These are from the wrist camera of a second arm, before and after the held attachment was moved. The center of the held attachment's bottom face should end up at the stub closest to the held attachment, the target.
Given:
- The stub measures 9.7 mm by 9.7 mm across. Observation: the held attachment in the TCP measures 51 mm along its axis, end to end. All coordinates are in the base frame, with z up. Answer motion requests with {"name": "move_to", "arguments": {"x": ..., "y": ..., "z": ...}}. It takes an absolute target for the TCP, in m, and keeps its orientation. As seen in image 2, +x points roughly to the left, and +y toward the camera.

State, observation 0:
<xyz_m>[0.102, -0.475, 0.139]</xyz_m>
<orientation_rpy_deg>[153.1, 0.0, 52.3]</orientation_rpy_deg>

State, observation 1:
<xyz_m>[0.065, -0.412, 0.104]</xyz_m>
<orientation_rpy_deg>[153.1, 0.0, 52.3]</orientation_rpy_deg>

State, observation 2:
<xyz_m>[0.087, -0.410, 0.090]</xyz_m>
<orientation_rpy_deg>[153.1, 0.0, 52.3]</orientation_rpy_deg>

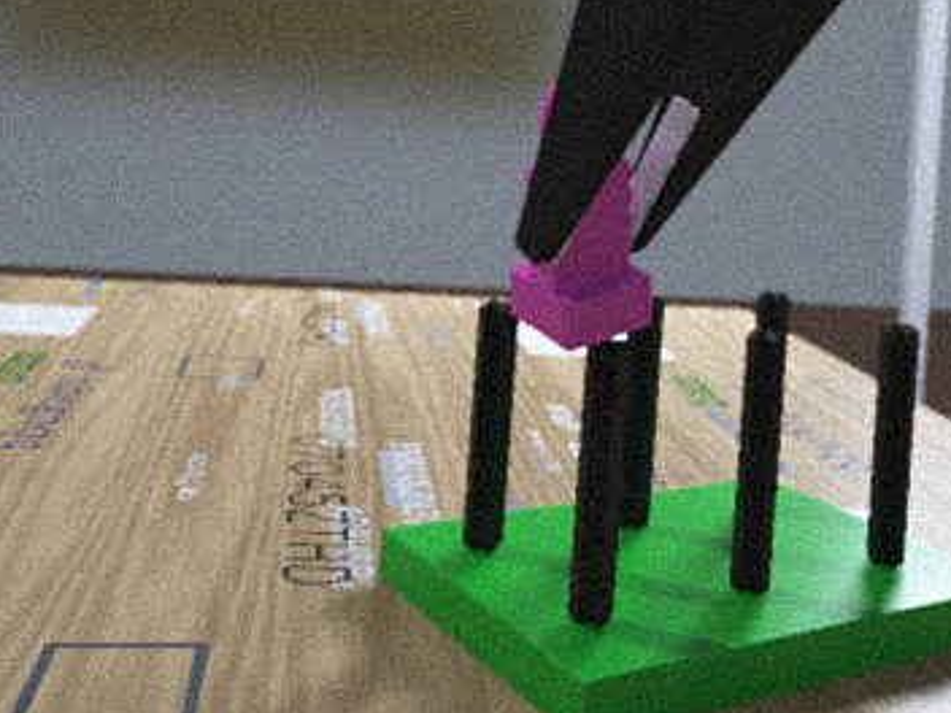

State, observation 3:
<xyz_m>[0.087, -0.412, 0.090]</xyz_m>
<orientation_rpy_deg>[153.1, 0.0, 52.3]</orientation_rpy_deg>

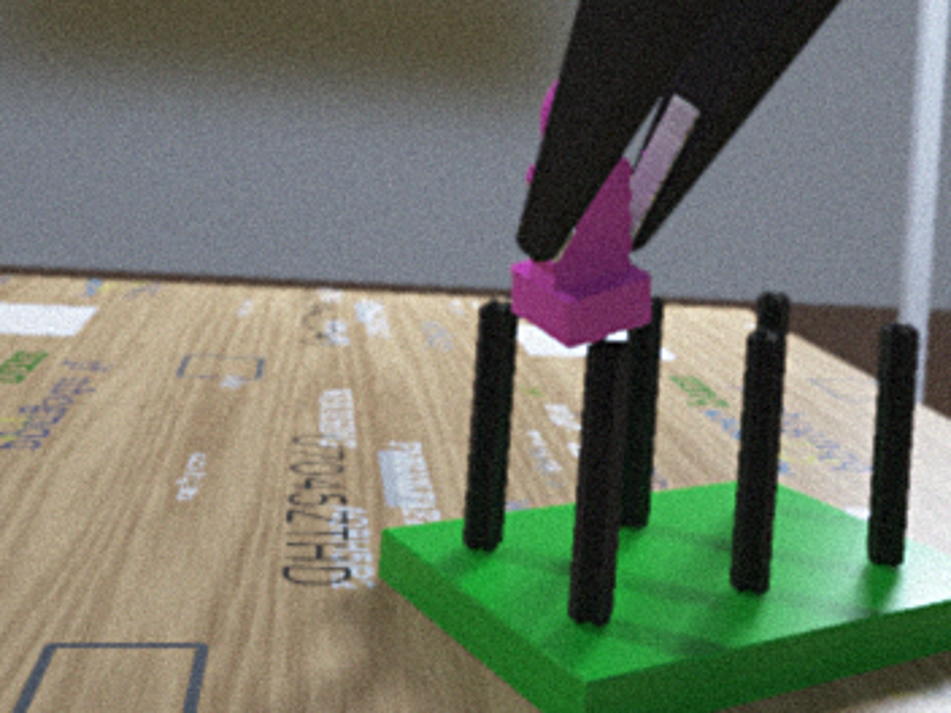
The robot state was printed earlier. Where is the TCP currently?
[0.087, -0.412, 0.090]

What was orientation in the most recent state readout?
[153.1, 0.0, 52.3]

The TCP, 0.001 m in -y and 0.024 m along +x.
{"name": "move_to", "arguments": {"x": 0.111, "y": -0.413, "z": 0.090}}
